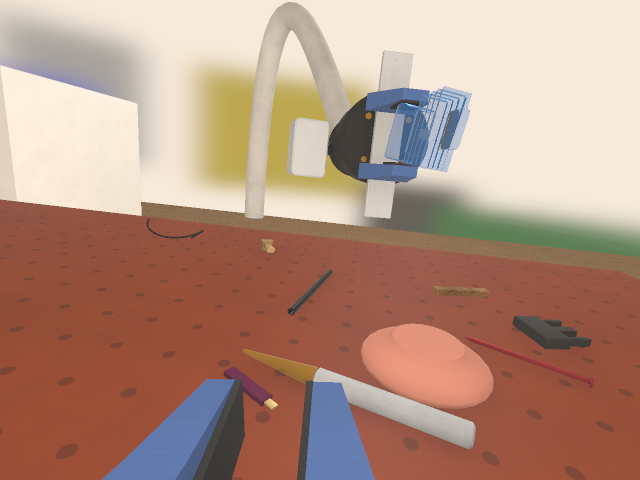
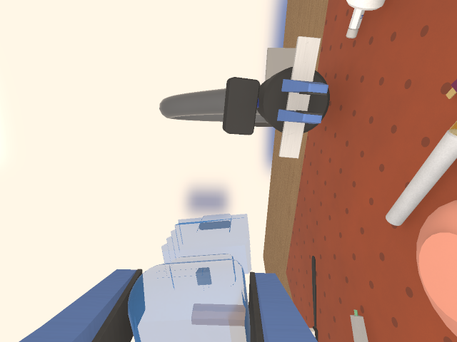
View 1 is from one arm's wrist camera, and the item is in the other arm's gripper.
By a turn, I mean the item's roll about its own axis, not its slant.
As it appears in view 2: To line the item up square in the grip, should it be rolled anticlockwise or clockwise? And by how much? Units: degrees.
8° clockwise

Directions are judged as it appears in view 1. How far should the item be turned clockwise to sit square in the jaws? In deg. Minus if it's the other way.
-8

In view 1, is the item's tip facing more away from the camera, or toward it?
Toward

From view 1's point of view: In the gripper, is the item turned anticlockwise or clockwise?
Clockwise
